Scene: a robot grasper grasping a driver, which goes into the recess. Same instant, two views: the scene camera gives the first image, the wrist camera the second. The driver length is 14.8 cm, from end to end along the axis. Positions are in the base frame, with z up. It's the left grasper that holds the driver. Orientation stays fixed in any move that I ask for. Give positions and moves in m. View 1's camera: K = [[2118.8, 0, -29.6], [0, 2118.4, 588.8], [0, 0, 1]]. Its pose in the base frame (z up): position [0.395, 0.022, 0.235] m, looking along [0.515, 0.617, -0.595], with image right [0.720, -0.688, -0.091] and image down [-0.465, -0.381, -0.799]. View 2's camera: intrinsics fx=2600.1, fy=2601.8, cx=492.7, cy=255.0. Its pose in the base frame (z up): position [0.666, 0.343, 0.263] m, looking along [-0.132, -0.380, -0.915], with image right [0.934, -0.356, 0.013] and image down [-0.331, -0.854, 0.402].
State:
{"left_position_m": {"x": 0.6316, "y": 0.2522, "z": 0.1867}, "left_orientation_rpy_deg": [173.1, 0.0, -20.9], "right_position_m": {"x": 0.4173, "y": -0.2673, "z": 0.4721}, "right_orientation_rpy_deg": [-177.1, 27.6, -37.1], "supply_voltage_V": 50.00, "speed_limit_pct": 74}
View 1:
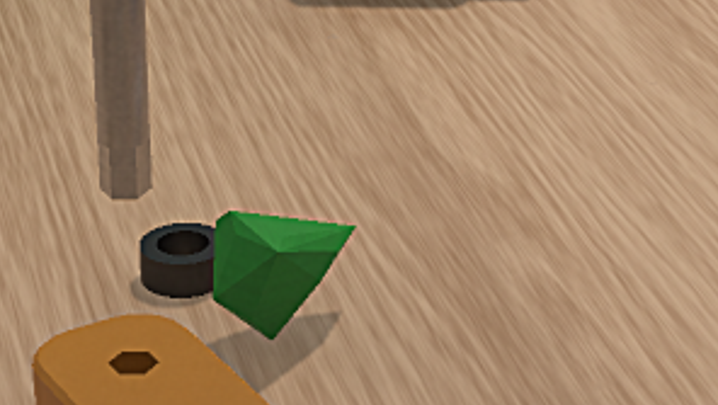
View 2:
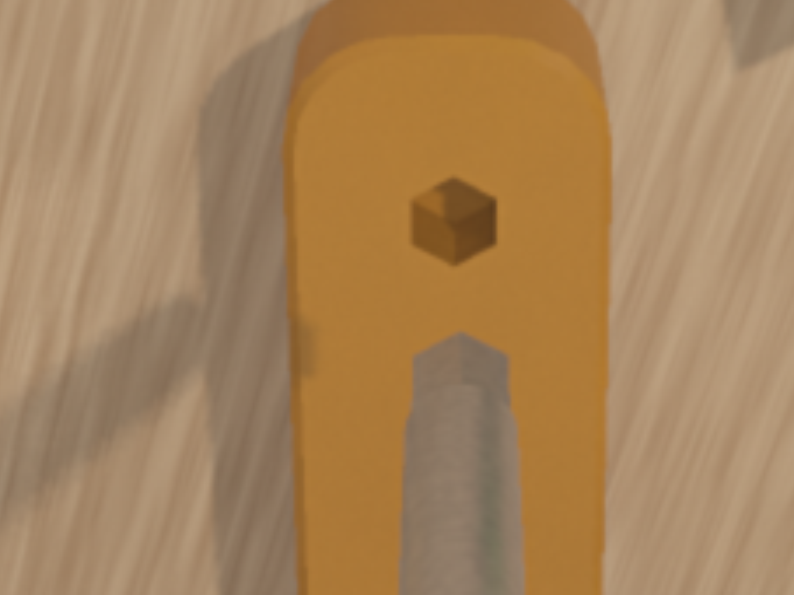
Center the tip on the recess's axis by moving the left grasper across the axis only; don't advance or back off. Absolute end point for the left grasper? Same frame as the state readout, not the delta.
{"x": 0.6309, "y": 0.2520, "z": 0.1867}
